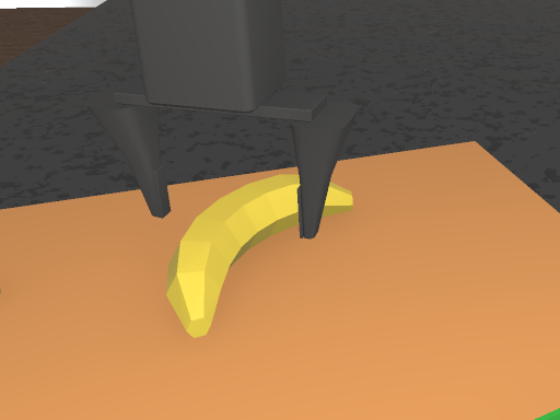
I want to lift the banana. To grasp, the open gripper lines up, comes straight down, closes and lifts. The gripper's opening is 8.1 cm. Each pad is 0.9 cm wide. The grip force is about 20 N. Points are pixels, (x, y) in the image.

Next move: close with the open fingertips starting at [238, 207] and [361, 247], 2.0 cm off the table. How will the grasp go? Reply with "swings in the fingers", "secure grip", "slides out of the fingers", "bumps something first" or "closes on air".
bumps something first
